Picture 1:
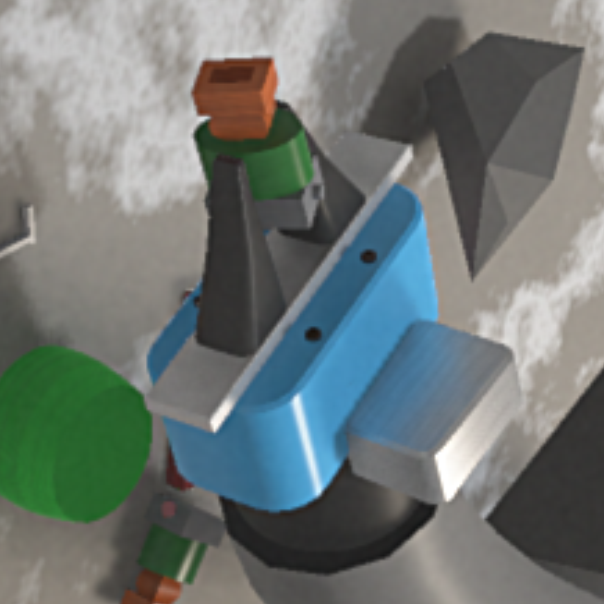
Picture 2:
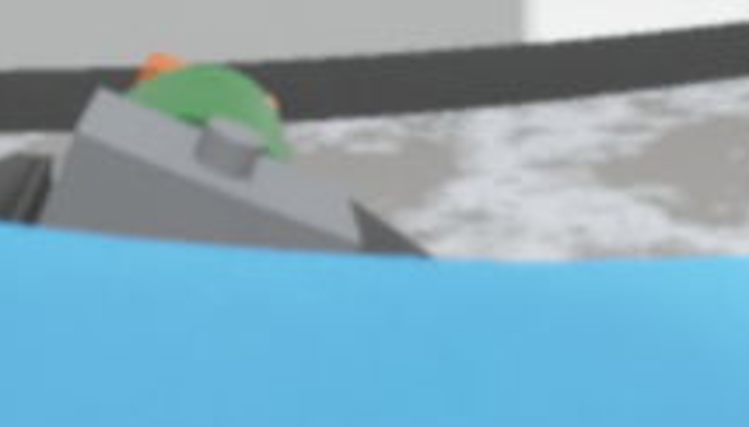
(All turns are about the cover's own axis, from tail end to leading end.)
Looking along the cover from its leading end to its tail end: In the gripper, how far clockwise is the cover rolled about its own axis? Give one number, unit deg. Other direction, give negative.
-18
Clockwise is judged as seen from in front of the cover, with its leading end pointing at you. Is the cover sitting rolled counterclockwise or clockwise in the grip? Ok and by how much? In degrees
counterclockwise, 18 deg
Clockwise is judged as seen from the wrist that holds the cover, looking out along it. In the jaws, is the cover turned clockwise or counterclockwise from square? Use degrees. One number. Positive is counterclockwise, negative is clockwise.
-18
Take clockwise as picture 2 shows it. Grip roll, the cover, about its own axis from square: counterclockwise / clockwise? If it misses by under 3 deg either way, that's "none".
clockwise
